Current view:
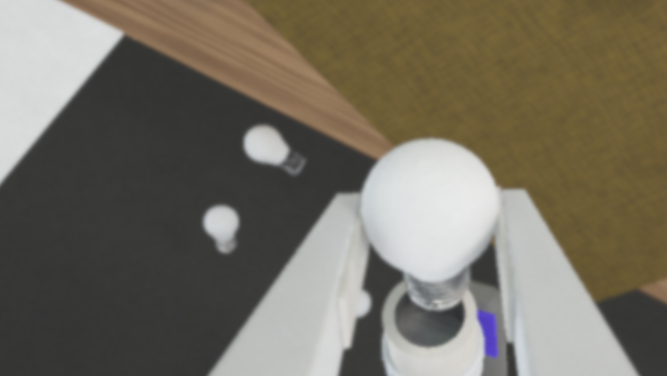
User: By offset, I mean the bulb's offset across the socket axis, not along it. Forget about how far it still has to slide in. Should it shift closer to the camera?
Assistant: Yes
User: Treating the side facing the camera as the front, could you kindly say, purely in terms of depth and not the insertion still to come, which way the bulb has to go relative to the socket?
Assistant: Toward the front
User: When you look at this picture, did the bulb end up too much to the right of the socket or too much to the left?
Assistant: right
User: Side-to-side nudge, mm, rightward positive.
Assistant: -2.0 mm
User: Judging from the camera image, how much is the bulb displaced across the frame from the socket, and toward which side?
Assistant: 2.0 mm toward the right
